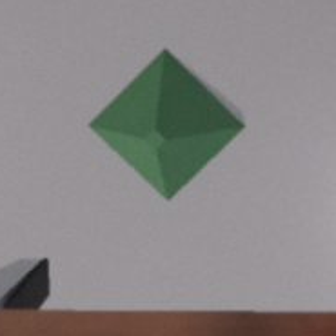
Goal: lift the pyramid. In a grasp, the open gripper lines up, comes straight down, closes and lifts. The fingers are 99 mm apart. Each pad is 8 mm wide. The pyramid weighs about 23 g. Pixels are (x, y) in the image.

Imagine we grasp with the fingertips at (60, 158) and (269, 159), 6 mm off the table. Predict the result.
It slips out of the fingers as they lift.
